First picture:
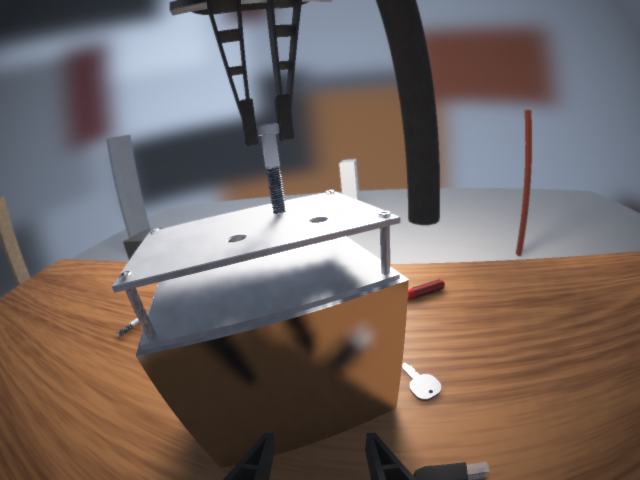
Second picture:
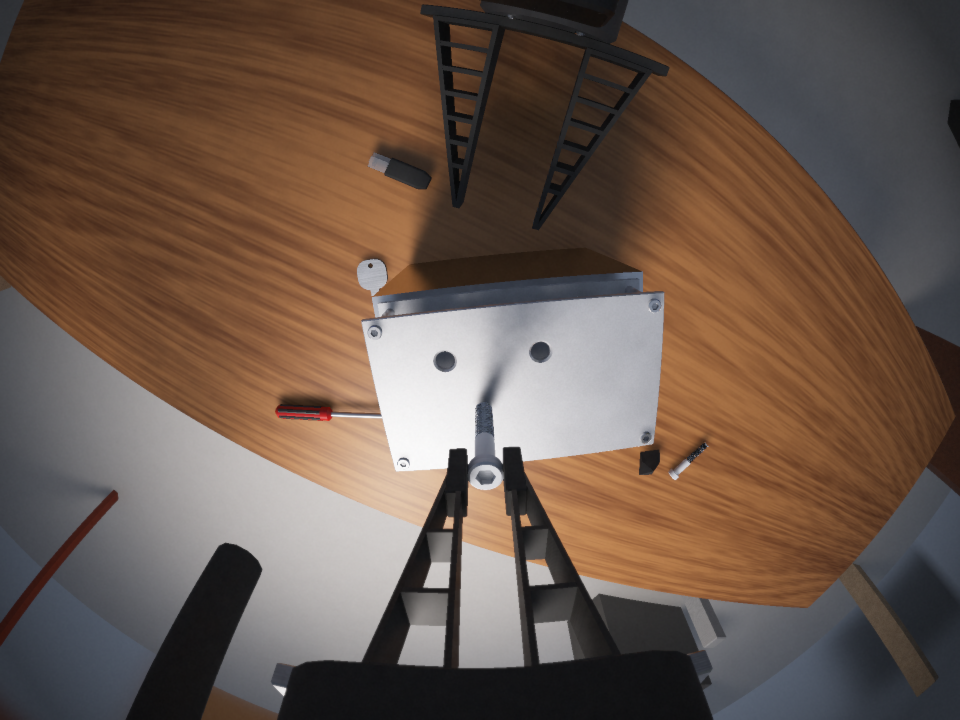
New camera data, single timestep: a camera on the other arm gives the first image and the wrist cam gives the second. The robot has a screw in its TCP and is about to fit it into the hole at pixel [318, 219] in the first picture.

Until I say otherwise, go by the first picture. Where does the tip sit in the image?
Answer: x=279, y=212
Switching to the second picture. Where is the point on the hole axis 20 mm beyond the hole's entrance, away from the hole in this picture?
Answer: x=441, y=380
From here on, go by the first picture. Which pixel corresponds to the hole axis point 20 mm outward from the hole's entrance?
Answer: x=313, y=179
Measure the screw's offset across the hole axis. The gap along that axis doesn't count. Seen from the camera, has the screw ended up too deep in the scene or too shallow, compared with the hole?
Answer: Too deep
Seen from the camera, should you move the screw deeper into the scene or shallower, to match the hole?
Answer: Shallower
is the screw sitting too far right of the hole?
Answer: no
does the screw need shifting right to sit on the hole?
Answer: yes
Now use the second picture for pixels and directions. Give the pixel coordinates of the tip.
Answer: x=483, y=409
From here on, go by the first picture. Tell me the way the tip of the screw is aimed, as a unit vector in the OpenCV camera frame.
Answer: [0.11, 0.93, 0.36]
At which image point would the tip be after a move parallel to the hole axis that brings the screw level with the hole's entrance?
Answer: x=279, y=214
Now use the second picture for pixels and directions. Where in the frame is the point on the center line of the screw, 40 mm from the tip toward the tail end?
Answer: x=485, y=462
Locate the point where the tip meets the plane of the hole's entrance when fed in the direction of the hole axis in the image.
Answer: x=483, y=408
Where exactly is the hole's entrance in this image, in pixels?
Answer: x=445, y=361
